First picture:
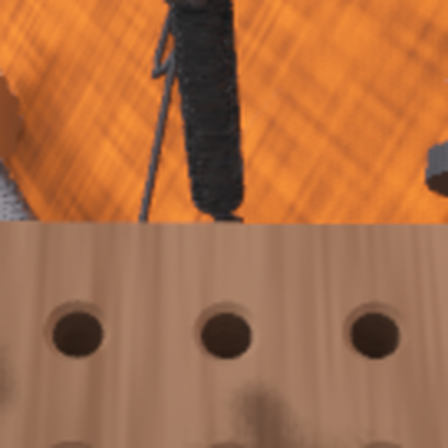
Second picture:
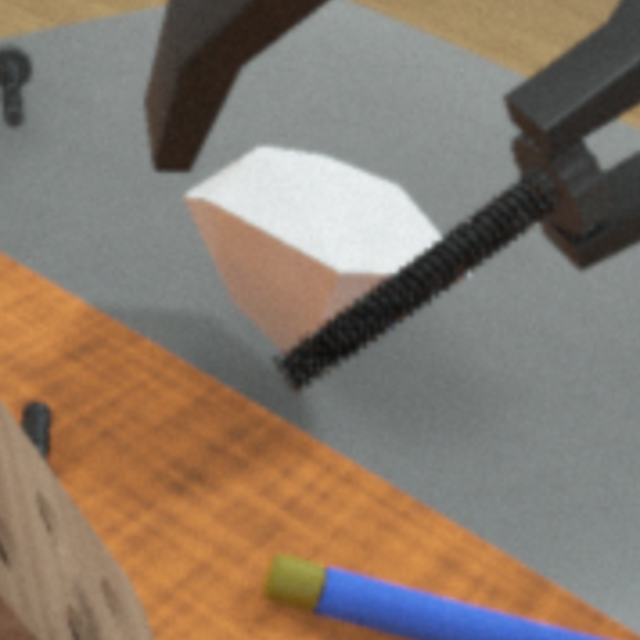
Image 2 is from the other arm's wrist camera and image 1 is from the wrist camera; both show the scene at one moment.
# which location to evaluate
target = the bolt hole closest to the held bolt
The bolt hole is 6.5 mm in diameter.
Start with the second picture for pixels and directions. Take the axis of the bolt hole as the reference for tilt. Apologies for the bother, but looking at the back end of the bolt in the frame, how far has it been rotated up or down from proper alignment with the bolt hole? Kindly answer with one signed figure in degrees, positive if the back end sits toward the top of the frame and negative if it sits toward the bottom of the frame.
+6°
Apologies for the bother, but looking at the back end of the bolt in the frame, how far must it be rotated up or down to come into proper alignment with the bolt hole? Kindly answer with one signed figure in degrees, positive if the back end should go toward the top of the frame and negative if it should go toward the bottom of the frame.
-6°
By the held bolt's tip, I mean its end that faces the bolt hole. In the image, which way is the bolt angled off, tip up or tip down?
Tip down
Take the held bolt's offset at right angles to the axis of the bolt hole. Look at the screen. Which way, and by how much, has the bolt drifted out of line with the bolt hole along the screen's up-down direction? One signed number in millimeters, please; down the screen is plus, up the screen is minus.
-2.7 mm
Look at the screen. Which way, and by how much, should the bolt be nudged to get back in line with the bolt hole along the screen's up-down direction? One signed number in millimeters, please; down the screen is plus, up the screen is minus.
+2.7 mm
